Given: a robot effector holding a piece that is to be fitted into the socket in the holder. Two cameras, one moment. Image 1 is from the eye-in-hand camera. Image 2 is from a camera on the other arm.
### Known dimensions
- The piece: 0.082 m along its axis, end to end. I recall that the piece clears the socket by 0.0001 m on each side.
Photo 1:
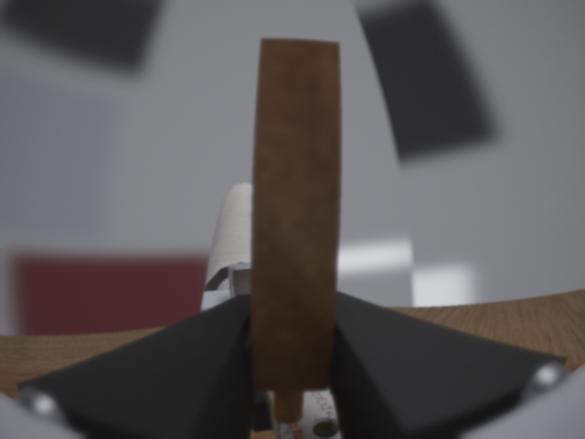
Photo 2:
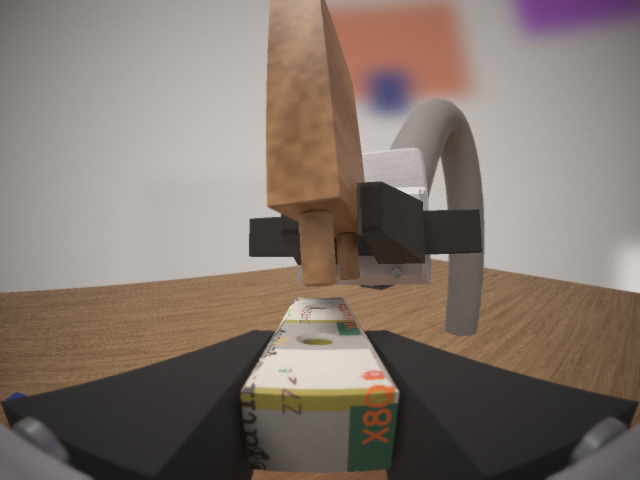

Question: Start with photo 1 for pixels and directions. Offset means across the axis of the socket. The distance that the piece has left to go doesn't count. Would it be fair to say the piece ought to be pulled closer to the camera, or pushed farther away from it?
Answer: pushed

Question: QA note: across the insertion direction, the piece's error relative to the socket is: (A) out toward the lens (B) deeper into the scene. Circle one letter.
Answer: A

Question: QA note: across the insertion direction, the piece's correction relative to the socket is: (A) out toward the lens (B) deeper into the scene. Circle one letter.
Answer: B

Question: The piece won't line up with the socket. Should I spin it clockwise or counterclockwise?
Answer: Spin it 15° counterclockwise.

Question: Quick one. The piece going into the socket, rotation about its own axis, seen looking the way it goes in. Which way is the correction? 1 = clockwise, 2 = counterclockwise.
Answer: 2

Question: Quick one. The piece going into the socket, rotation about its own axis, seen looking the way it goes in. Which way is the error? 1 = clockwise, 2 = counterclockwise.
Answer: 1

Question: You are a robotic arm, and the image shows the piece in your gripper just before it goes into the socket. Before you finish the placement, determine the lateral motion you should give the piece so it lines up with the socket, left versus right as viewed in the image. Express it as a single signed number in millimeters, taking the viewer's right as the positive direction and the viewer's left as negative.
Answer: +4.7 mm

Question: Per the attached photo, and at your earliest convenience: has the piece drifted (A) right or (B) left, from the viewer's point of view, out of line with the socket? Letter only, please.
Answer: B

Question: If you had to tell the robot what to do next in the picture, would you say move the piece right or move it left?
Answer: I'd say move it right.

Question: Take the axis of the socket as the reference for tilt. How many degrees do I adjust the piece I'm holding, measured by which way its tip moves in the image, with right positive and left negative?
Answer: 5°

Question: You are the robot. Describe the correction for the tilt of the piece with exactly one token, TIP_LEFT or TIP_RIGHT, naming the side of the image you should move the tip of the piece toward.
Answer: TIP_RIGHT

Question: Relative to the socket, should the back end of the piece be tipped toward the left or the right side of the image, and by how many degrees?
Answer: Toward the left side, 5 degrees

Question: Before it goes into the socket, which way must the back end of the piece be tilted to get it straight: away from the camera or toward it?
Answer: The back end must be tilted 3° away from the camera.
